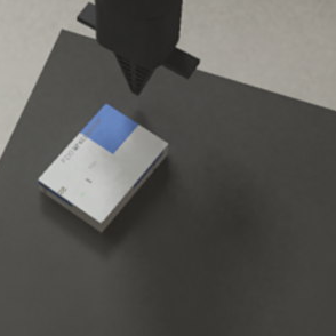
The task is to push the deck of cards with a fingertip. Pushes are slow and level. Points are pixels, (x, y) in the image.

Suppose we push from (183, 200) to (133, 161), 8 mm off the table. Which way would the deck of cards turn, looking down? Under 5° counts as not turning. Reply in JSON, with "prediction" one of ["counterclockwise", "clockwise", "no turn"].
{"prediction": "counterclockwise"}
